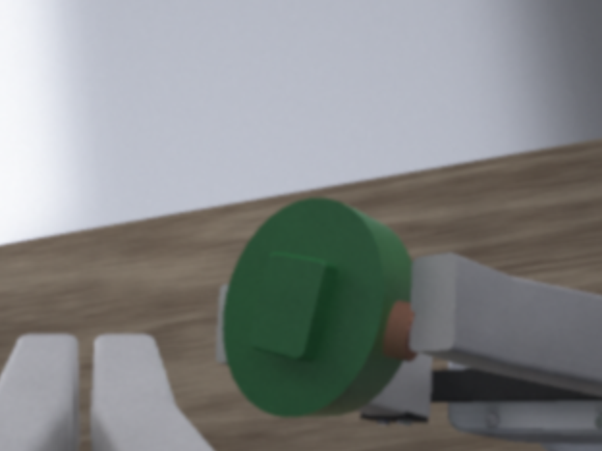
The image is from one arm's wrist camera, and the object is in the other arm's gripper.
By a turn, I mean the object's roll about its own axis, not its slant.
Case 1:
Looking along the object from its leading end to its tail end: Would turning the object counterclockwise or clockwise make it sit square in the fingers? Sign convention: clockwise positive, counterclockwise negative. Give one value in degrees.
-16
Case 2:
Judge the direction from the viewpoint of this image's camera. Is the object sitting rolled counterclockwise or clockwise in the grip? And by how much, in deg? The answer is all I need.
clockwise, 16 deg
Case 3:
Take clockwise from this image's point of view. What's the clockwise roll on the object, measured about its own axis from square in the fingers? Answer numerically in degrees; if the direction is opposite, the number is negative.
16
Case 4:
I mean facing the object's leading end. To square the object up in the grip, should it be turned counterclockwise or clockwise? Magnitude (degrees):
counterclockwise, 16 deg
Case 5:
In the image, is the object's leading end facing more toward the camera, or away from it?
toward
